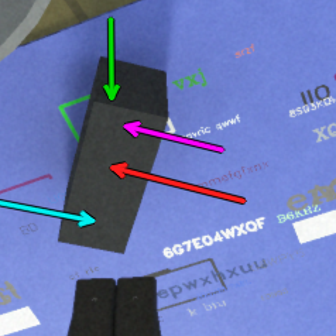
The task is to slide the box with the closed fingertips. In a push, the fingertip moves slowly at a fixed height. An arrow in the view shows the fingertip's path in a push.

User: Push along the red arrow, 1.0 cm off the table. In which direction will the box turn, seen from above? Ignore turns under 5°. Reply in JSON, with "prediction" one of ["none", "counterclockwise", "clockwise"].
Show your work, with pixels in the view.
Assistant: The push goes from [243, 200] to [113, 167].
In the view, it goes mostly left.
The center of mass is at [112, 156]. Projected to the push's height, it's at [113, 145].
The push's line passes below the center of mass.
Pushing left, below the center of mass, turns it clockwise.
Answer: {"prediction": "clockwise"}
